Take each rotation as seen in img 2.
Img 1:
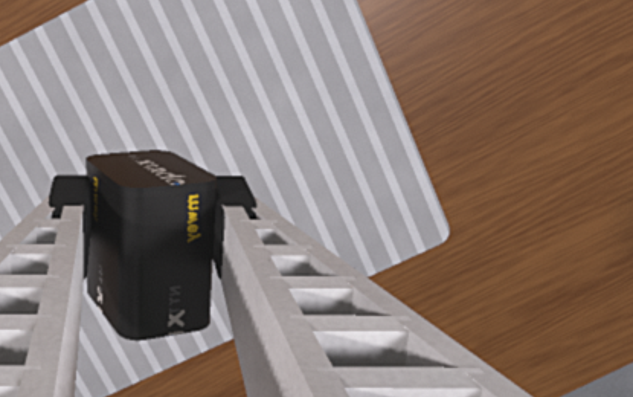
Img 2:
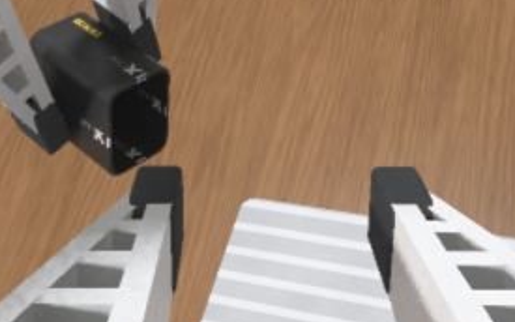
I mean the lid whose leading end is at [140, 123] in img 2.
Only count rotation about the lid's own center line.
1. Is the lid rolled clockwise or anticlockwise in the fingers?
clockwise
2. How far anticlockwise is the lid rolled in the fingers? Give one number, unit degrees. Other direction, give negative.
-19
